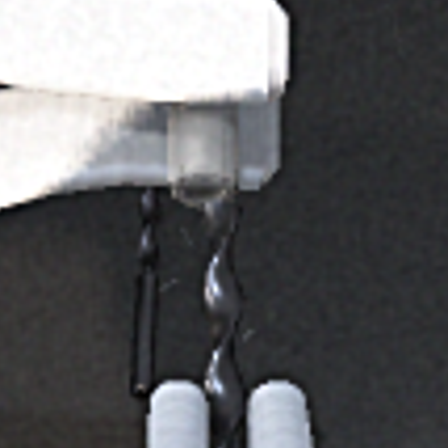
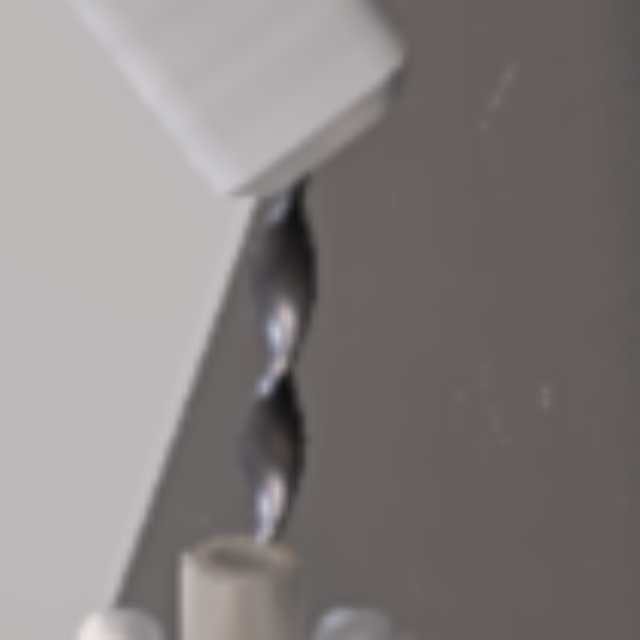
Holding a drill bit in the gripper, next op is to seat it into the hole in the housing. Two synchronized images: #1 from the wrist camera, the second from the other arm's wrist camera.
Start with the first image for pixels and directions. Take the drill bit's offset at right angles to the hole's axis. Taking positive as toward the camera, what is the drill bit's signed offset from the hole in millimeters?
-2 mm
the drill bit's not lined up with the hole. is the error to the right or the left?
to the right
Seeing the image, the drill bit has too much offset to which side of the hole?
The right
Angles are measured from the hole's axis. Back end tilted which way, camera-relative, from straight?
Away from the camera.
